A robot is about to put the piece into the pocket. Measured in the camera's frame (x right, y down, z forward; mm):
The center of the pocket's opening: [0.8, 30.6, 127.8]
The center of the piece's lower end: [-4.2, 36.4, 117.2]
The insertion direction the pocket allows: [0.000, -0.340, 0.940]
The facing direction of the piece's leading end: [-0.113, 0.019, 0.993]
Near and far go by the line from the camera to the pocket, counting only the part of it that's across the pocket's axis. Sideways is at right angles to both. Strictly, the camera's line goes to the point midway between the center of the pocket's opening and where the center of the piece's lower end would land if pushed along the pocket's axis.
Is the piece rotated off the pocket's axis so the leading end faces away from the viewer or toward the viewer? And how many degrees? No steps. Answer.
21 deg away
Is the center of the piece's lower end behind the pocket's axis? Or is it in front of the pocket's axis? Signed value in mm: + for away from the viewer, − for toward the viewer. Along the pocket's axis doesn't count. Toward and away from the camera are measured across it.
2.0
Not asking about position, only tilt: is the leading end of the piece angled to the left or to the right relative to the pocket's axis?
left
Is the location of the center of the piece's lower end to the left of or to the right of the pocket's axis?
left
